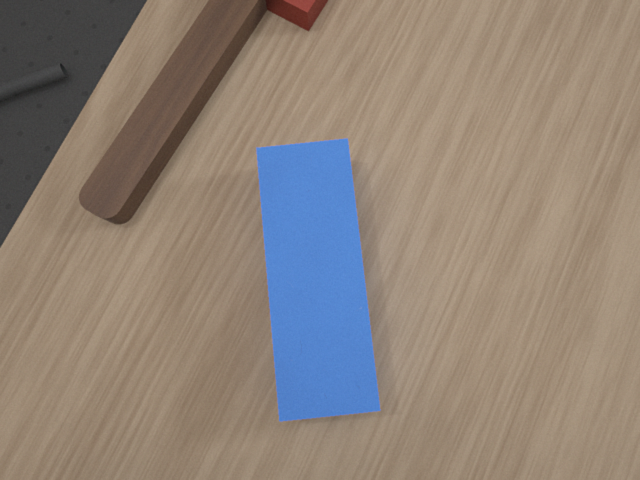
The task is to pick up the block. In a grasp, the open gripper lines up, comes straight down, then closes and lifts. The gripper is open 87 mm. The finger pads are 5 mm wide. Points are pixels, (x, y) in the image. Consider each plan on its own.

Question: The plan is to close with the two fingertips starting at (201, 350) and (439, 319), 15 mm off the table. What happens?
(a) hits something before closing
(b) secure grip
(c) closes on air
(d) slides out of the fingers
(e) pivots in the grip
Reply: b

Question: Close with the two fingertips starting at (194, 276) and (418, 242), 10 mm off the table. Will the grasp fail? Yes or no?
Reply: No

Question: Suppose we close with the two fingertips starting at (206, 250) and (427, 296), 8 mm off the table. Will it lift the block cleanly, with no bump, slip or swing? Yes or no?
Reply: Yes

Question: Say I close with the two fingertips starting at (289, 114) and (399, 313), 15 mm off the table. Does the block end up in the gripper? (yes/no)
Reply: no

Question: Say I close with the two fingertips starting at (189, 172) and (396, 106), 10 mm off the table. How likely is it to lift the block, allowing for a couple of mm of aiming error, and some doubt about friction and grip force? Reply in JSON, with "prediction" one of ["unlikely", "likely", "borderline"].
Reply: {"prediction": "unlikely"}

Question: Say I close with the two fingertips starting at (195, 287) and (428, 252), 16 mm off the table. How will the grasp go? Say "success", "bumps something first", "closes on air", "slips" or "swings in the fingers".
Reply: success

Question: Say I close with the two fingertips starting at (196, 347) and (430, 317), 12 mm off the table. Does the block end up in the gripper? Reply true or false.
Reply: true

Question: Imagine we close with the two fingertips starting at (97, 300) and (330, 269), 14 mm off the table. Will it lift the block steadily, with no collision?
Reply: No

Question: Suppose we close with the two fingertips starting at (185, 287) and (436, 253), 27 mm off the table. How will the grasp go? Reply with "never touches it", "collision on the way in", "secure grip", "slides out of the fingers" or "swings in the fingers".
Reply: never touches it

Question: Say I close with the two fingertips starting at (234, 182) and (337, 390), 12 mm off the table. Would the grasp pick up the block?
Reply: No
